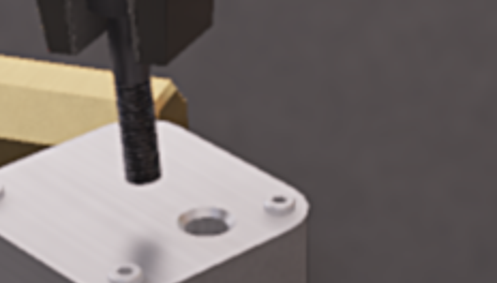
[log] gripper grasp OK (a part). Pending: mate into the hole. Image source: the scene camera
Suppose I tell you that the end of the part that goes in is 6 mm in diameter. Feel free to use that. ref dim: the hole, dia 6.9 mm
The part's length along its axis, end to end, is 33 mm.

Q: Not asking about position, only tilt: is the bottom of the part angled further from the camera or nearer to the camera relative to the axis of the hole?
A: nearer
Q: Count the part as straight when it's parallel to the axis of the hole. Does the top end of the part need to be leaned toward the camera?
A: Yes
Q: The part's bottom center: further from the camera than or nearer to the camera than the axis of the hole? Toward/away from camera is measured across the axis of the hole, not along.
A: further
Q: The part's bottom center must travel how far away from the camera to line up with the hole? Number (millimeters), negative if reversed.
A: -3
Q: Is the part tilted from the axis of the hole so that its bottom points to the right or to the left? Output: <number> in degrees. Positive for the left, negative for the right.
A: -4.4
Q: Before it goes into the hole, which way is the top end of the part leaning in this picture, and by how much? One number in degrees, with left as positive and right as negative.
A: 4.4°
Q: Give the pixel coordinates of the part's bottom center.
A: (143, 177)
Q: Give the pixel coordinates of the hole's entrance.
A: (206, 221)
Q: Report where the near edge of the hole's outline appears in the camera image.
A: (206, 233)
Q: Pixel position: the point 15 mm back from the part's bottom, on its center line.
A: (133, 87)
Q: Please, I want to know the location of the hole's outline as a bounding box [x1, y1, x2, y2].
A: [183, 210, 229, 233]
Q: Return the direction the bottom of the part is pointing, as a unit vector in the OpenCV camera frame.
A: [0.07, 0.92, 0.38]
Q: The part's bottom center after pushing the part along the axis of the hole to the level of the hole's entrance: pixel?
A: (144, 212)
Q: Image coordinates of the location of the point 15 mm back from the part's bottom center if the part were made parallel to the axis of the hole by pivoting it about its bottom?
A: (141, 88)
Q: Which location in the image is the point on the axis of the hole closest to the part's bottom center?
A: (205, 187)
